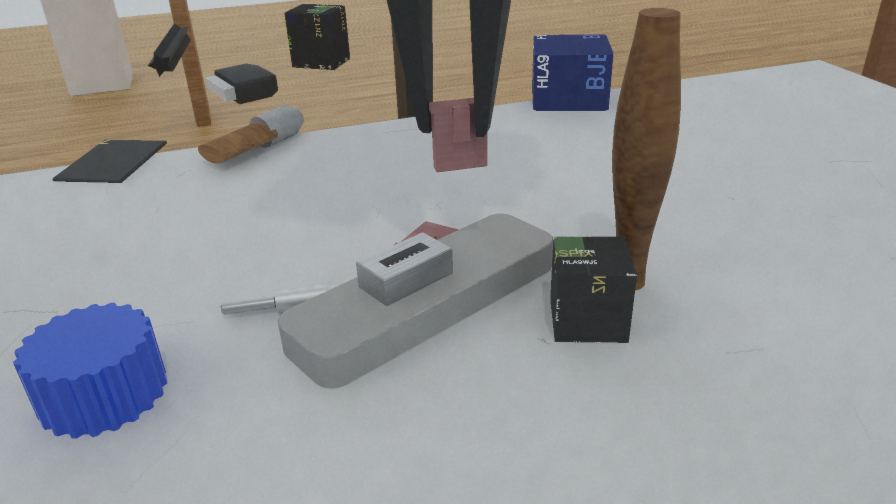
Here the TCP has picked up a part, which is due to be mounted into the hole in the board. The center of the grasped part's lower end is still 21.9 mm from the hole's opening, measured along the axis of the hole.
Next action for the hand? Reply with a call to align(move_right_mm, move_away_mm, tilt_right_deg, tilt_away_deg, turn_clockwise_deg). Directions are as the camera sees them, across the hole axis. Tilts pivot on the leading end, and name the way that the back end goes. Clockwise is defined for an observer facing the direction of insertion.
align(-19.5, -17.2, 0, 0, -29)
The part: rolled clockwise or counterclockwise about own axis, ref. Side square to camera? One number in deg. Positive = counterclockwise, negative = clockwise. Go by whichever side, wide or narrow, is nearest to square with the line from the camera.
13
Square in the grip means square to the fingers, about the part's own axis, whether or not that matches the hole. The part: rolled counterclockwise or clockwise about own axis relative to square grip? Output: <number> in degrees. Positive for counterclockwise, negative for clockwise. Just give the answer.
28
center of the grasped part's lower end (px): (460, 167)
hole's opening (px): (404, 254)
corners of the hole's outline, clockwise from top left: (378, 261), (420, 242), (430, 247), (387, 267)
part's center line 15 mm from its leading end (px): (459, 123)
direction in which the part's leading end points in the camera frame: [0.03, 0.86, 0.52]
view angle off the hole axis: 59°
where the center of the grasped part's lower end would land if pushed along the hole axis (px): (461, 225)
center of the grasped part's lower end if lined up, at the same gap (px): (399, 193)
